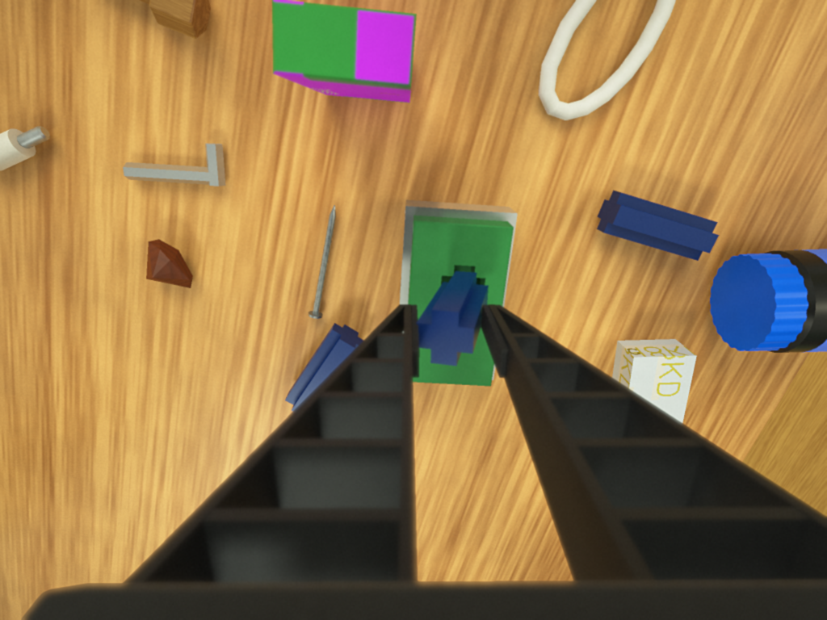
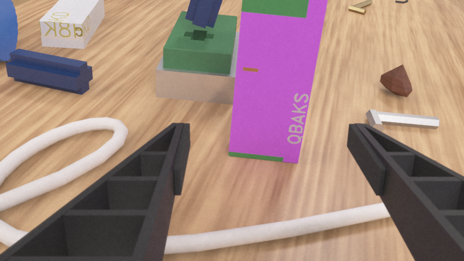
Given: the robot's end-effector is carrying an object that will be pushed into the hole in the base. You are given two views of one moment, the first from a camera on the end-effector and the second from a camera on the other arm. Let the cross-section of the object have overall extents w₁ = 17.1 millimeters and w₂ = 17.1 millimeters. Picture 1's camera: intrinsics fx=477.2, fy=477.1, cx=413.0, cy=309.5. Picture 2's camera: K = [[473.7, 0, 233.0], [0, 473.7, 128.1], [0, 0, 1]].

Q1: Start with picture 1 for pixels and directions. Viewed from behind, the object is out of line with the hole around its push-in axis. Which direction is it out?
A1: Counterclockwise
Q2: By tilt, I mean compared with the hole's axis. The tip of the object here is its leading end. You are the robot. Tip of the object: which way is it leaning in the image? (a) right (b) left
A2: a
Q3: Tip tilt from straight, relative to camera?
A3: 6° away from the camera.
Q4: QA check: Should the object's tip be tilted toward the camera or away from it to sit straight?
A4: The tip should be tilted 6° toward the camera.
